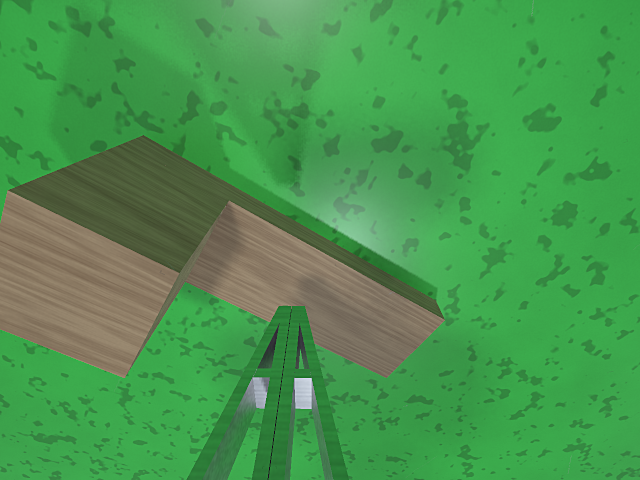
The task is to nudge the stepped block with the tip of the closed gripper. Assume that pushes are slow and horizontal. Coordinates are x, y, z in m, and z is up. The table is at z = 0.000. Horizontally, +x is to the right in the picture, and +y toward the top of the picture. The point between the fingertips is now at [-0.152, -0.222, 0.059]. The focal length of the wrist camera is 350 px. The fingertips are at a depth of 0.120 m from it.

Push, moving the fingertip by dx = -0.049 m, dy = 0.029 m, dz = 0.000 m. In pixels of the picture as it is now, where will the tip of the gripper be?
[130, 243]

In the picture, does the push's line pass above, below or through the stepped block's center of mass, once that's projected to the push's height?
Above it

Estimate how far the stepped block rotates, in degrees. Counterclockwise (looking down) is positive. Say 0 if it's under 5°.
15

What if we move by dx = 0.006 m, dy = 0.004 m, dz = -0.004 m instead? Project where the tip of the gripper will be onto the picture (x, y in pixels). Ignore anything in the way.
[310, 301]
